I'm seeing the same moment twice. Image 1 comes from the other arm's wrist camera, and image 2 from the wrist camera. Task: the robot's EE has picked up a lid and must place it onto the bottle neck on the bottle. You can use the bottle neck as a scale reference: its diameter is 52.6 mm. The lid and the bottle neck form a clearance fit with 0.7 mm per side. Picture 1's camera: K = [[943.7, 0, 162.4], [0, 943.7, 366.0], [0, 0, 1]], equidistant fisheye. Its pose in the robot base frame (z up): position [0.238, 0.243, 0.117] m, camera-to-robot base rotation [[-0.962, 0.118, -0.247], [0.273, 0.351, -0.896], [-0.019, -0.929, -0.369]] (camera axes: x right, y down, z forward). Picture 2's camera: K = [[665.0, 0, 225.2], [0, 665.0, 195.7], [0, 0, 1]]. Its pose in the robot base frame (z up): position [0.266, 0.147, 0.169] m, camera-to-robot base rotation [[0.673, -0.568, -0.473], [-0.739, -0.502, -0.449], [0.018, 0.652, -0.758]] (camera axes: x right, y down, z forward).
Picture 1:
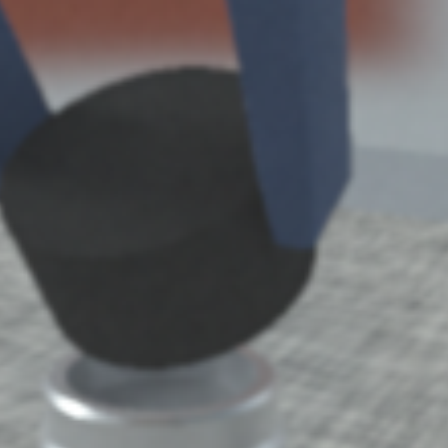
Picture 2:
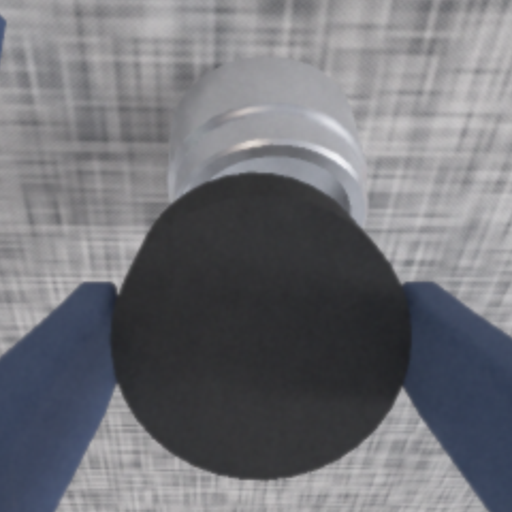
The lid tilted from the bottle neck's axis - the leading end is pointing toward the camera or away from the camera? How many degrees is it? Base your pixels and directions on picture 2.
away, 30°
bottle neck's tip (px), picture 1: [160, 371]
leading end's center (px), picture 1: [181, 263]
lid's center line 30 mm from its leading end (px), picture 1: [140, 152]
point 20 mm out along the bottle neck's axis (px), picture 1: [159, 285]
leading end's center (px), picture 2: [254, 293]
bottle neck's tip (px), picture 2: [270, 220]
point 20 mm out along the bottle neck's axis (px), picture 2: [276, 275]
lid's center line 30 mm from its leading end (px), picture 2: [260, 343]
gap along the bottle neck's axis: 25.6 mm
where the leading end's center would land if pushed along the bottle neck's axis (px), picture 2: [249, 220]
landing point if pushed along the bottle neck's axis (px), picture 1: [182, 376]
